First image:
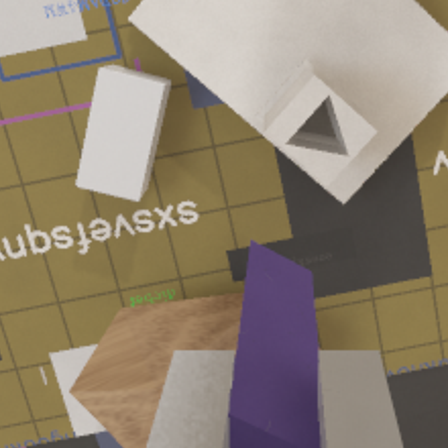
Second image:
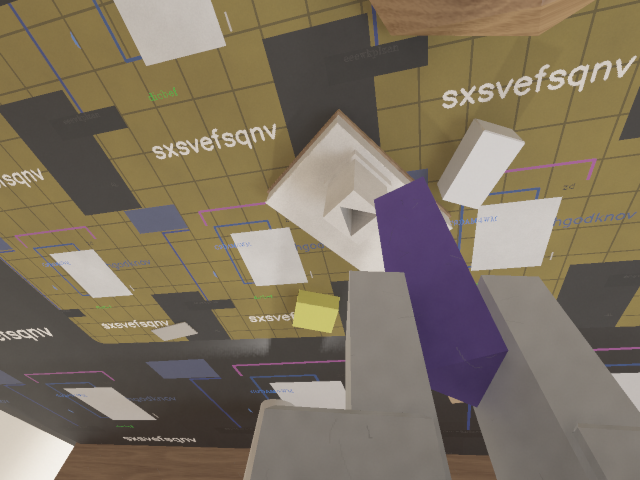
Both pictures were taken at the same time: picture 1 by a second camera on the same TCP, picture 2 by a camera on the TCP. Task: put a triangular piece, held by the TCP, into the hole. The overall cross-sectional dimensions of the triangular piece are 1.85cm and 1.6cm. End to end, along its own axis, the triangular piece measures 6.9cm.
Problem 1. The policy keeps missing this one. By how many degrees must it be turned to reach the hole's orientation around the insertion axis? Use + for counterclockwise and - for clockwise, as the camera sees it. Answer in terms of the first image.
-41.5°
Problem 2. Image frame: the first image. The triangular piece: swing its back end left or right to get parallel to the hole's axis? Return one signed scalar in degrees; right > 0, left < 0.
+2.2
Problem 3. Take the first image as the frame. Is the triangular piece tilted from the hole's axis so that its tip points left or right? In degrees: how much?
2.2 deg right
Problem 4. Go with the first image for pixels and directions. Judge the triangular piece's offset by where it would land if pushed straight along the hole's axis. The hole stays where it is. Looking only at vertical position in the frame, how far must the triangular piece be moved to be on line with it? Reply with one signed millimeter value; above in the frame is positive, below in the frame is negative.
+32.2 mm
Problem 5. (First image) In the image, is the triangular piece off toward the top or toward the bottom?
Bottom
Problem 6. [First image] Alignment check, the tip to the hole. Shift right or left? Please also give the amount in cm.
1.56 cm right
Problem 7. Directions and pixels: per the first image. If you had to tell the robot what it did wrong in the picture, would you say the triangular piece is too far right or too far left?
I'd say it's too far left.
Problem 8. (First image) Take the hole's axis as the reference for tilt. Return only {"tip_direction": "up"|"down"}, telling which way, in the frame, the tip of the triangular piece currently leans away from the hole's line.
{"tip_direction": "up"}
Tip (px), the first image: [271, 271]
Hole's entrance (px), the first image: [321, 131]
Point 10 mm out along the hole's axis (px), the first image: [324, 137]
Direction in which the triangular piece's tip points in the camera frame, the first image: [0.00, -0.32, 0.95]
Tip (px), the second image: [403, 200]
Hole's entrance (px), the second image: [356, 219]
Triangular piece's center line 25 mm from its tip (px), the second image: [416, 240]
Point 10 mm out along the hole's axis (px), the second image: [356, 231]
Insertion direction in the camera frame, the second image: [0.10, -0.64, 0.76]
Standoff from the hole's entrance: 3.10 cm
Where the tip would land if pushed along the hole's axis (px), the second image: [396, 161]
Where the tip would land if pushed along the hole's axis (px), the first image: [269, 234]
